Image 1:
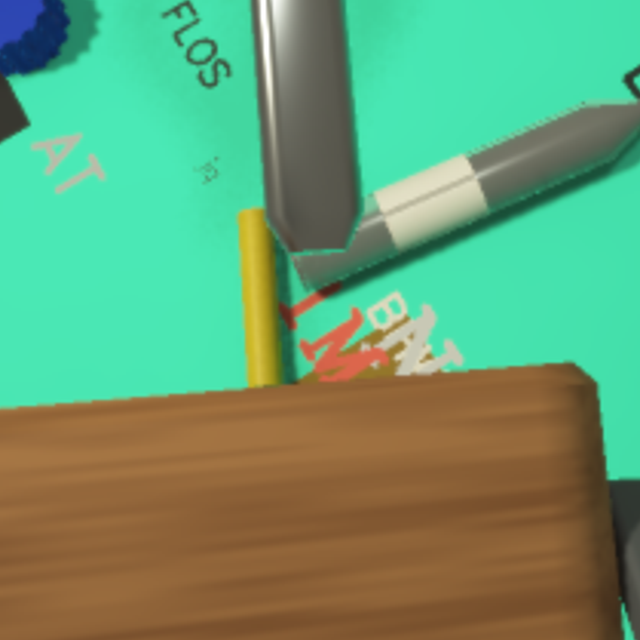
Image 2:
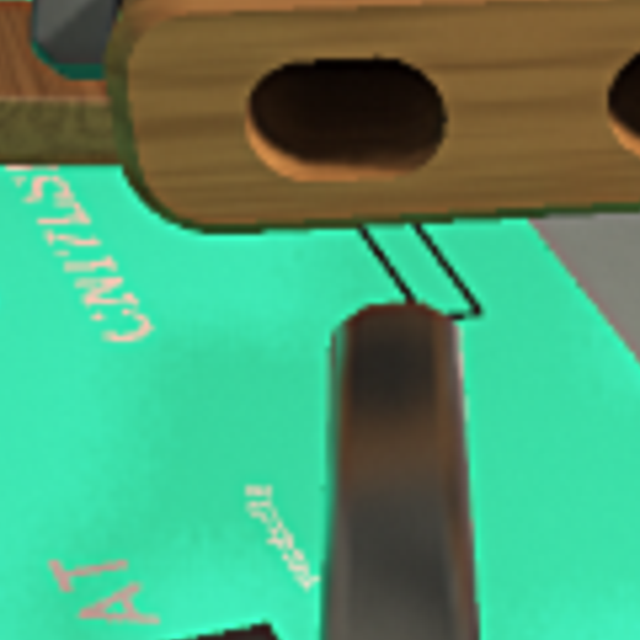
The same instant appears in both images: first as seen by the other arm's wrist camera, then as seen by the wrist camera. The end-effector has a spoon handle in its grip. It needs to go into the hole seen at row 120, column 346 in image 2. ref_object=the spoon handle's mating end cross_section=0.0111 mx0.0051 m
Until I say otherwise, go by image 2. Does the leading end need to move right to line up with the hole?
No
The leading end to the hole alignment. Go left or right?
Left
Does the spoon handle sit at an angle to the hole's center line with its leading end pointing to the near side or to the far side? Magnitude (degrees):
Near side, 1°
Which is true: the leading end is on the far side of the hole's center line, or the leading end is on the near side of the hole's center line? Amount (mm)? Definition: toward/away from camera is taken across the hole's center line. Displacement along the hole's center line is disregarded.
Far side, 12.2 mm
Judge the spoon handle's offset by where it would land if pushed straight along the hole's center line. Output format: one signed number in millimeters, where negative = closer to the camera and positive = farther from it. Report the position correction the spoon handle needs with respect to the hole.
-12.2
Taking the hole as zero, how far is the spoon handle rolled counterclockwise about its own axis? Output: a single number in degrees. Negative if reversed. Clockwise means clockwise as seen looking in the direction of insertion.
0
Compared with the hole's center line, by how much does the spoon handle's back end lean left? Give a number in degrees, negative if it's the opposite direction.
-1
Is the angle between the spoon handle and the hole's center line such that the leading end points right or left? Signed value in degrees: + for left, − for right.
1
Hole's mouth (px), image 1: (379, 378)
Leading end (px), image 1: (318, 252)
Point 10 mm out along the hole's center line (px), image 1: (372, 275)
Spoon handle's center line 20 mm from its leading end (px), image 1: (304, 76)
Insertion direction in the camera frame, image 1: [0.08, 0.97, -0.24]
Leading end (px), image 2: (395, 317)
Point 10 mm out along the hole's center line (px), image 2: (342, 165)
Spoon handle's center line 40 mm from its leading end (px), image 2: (399, 588)
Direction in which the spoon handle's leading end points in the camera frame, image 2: [-0.18, -0.51, 0.84]
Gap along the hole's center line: 13.9 mm
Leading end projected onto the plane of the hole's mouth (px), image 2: (398, 247)
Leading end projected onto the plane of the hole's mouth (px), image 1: (325, 383)
